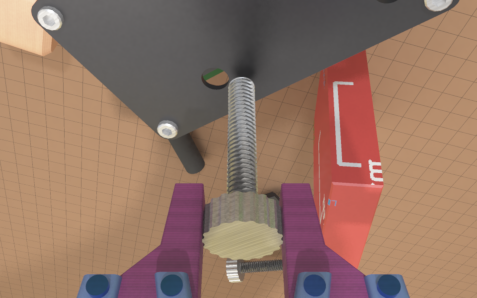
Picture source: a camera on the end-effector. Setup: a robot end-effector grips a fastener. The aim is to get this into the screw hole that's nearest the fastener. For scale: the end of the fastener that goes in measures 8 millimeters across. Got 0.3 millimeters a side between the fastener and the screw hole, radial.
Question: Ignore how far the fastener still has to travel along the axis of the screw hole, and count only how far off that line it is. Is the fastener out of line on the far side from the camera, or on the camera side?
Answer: On the camera side, 2 mm.
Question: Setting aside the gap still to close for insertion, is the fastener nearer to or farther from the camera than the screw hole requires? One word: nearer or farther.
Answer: nearer
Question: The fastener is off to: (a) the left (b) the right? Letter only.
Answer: b
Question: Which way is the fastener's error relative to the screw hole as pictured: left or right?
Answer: Right
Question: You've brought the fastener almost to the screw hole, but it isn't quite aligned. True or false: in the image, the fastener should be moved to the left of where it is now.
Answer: True
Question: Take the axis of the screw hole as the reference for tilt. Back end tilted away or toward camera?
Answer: away
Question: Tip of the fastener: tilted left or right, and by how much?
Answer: Left by 6°
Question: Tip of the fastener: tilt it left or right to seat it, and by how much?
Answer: Right by 6°
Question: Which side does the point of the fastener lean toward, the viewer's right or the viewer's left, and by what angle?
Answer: The viewer's left, 6°
